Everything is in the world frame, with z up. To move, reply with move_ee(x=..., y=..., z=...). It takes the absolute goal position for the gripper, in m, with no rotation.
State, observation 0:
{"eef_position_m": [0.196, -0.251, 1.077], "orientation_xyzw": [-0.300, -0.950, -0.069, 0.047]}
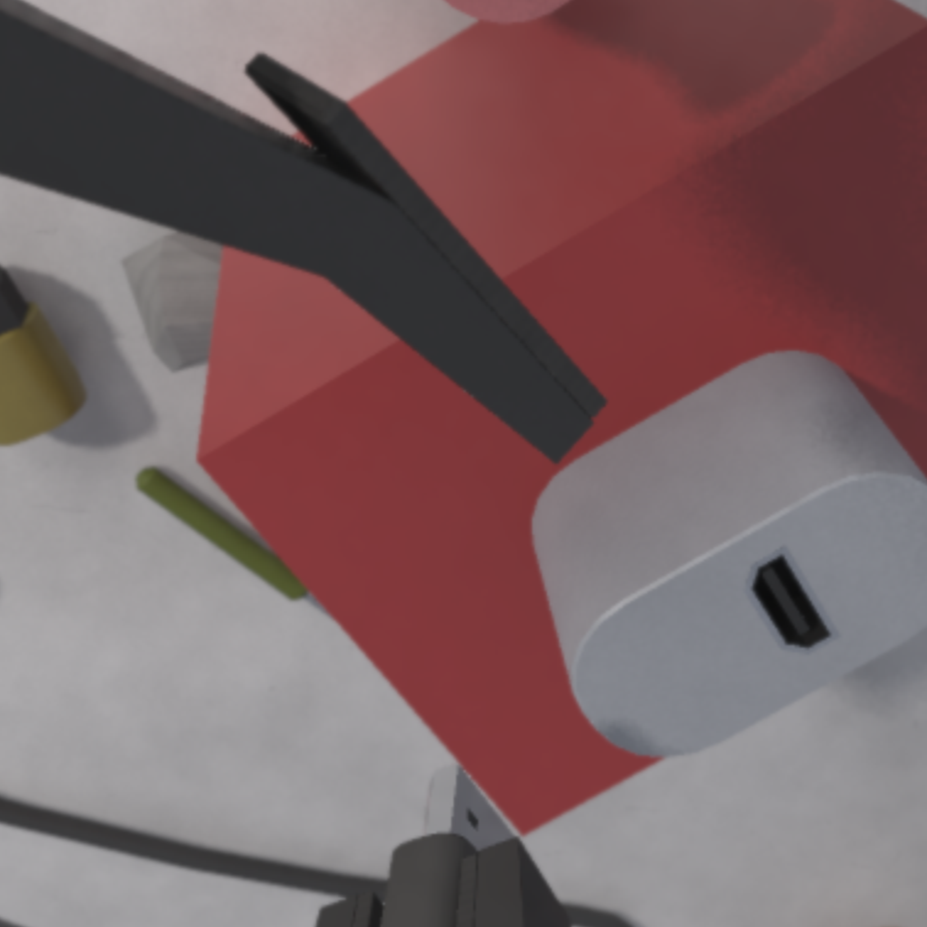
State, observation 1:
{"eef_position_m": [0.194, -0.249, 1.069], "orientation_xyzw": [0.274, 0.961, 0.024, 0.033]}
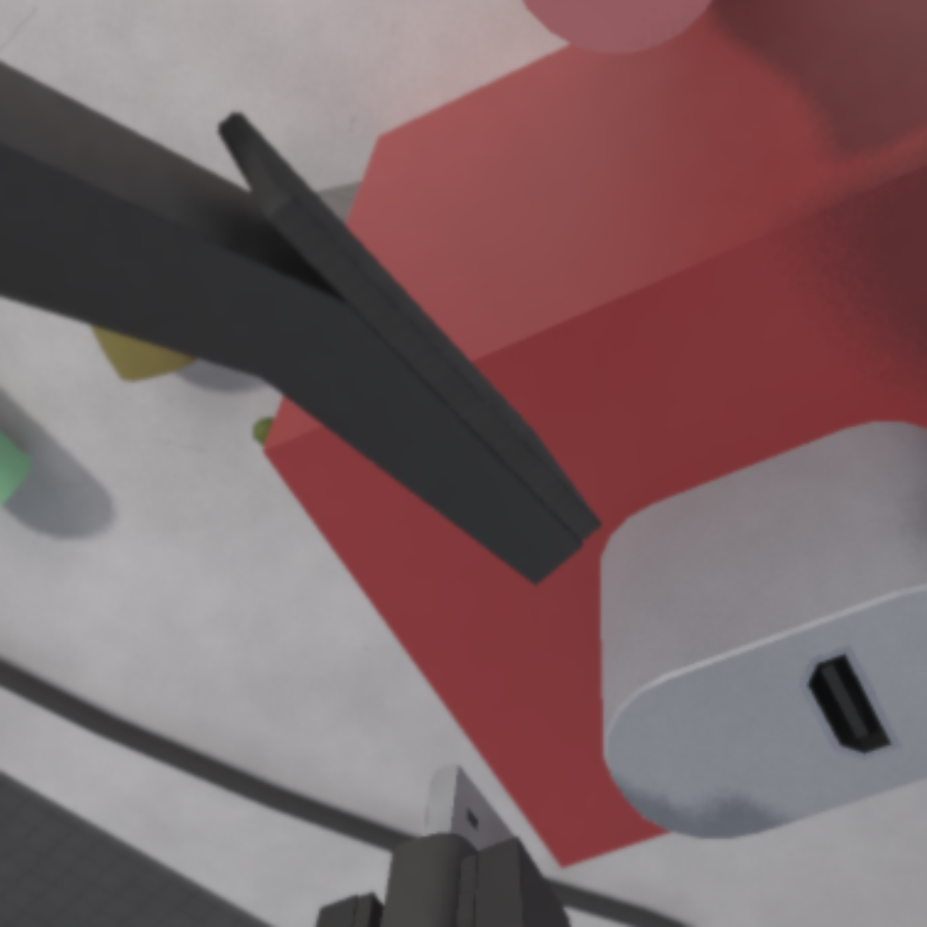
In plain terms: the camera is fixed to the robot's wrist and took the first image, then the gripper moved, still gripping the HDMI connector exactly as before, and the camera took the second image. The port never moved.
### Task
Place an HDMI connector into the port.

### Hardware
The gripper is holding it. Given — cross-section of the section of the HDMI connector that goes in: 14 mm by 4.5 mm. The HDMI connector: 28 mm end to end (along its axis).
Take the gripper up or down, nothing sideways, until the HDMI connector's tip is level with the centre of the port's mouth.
move_ee(x=0.194, y=-0.249, z=1.059)
